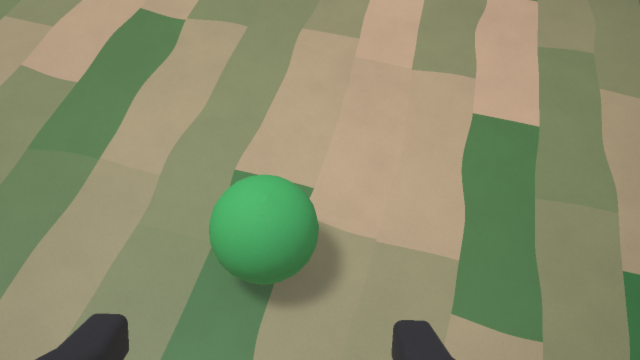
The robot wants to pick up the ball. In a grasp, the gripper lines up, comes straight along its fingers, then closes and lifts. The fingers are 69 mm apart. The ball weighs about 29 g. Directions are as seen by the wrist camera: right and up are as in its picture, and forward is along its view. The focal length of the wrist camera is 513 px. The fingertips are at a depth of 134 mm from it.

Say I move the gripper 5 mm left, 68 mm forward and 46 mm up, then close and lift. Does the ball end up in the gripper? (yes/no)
no

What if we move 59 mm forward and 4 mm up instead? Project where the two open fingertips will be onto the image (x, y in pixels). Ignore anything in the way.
(187, 277) and (370, 281)

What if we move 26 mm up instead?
(128, 235) and (392, 241)
